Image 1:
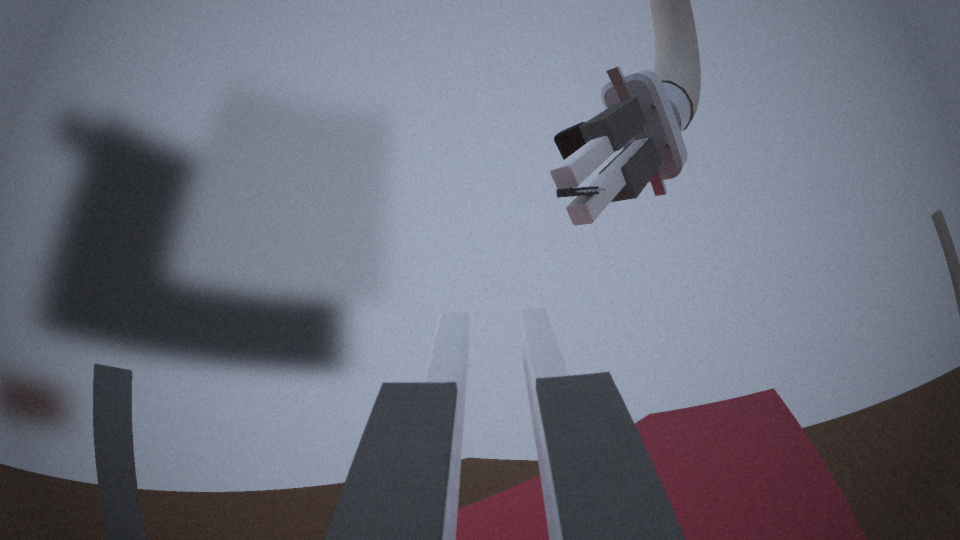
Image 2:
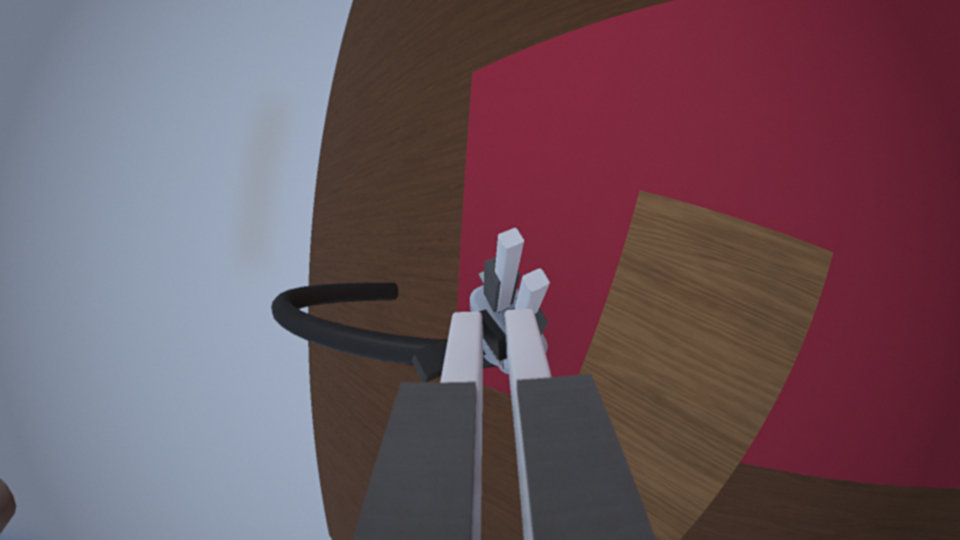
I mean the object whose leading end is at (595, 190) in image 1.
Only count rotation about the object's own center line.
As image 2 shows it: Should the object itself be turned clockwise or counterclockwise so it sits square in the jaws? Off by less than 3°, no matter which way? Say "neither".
clockwise
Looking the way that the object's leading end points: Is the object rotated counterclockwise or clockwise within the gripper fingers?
counterclockwise
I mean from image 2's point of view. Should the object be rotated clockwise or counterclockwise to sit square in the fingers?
clockwise
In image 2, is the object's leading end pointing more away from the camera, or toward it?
away
